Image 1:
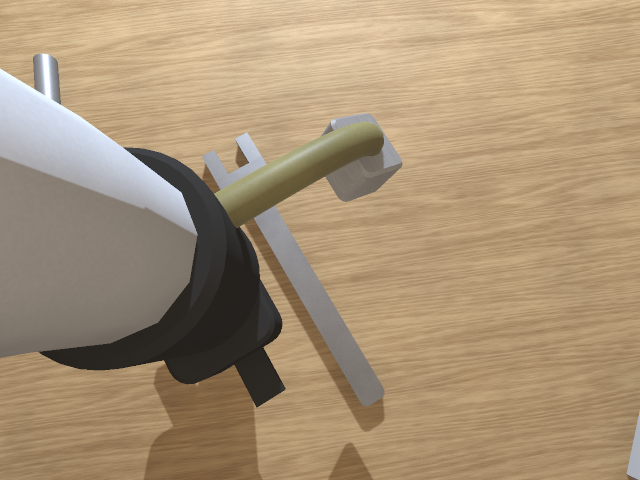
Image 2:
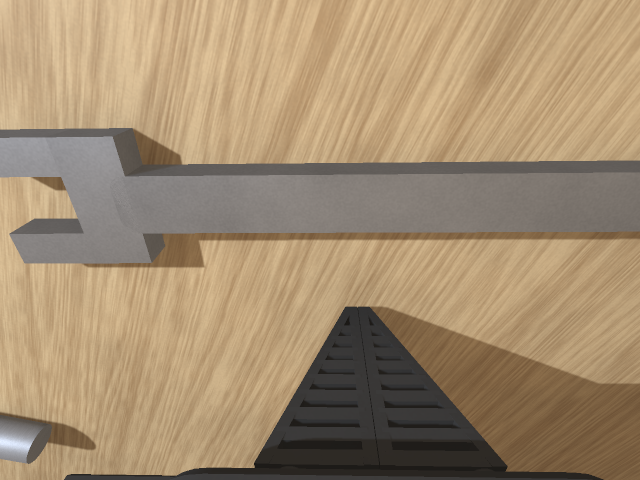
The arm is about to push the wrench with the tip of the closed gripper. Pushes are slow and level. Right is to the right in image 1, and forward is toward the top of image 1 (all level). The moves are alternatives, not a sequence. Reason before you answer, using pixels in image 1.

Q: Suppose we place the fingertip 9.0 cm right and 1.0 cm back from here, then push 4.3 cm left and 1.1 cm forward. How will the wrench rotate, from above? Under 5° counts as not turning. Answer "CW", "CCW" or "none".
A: Center of mass: (288, 252)
Path: (366, 313) to (303, 296)
Looking along the push, its line passes 2.8 cm left of the center of mass.
Pushing on the left turns it clockwise.
Answer: CW

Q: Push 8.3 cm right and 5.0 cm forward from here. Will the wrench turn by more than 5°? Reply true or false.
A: Center of mass: (288, 252)
Path: (236, 298) to (355, 228)
Looking along the push, its line passes 1.0 cm right of the center of mass.
Pushing on the right turns it counterclockwise.
Answer: true
